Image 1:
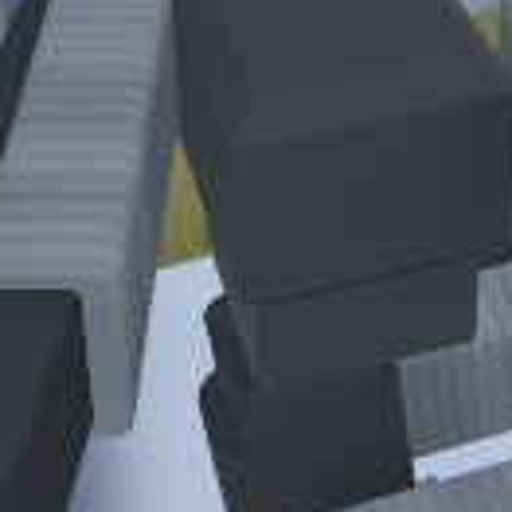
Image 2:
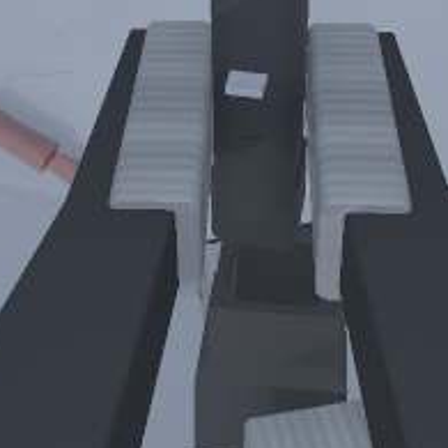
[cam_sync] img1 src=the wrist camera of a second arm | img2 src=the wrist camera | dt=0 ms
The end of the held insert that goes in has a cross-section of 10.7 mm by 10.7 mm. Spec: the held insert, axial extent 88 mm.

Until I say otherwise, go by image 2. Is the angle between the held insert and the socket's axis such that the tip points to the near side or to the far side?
Far side

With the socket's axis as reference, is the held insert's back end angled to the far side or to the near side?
Near side

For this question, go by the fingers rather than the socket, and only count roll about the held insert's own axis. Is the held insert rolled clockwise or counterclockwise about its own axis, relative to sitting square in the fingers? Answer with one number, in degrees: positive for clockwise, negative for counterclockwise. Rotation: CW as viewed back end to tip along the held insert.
9.8

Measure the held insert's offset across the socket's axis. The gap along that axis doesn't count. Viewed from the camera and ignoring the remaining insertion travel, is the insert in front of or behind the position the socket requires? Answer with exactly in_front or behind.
behind

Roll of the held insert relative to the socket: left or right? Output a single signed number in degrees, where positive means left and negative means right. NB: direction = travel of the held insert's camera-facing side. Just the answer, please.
5.6

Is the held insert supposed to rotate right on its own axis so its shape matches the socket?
Yes
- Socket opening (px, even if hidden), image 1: (335, 287)
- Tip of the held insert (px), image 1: (286, 323)
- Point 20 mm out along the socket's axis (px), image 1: (335, 479)
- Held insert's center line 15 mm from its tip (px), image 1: (312, 453)
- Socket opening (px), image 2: (278, 267)
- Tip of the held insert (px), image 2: (259, 215)
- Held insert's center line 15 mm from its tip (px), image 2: (260, 122)
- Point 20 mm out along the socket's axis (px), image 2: (285, 130)
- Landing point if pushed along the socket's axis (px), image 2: (257, 250)
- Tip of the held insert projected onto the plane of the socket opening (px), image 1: (285, 268)

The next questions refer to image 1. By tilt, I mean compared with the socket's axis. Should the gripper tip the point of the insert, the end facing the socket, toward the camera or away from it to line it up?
Away from it

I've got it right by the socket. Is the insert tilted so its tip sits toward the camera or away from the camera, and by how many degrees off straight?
Tip toward the camera, 3.0°
